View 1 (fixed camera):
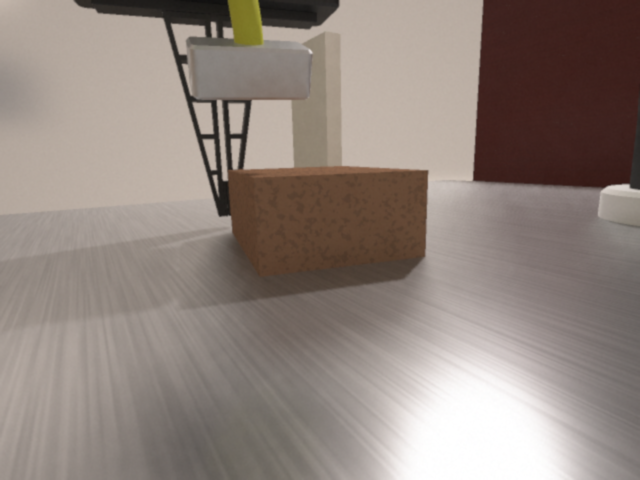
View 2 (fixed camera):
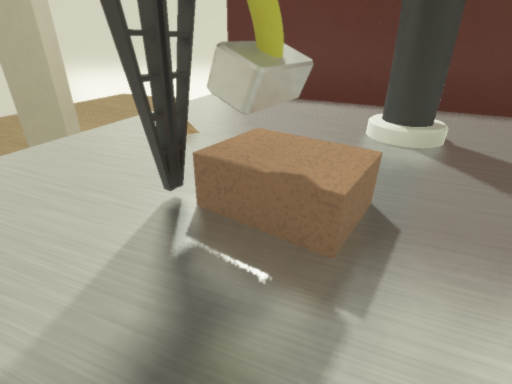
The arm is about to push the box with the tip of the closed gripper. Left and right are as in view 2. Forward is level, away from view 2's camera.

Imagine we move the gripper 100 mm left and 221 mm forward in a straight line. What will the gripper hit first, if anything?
Nothing
